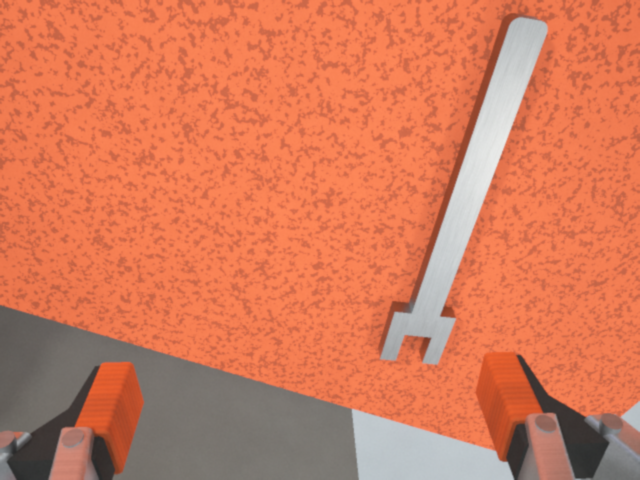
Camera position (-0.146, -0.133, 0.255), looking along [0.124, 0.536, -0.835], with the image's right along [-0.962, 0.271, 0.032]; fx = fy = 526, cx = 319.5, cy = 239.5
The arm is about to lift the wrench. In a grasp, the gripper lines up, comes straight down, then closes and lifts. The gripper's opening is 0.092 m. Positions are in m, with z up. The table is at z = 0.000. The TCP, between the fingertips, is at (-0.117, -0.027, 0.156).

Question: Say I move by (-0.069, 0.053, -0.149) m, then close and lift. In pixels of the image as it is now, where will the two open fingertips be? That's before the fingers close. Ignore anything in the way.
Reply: (371, 206) and (539, 203)

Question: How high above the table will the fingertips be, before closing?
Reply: 0.007 m

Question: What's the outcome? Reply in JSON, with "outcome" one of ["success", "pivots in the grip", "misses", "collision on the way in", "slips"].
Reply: {"outcome": "success"}
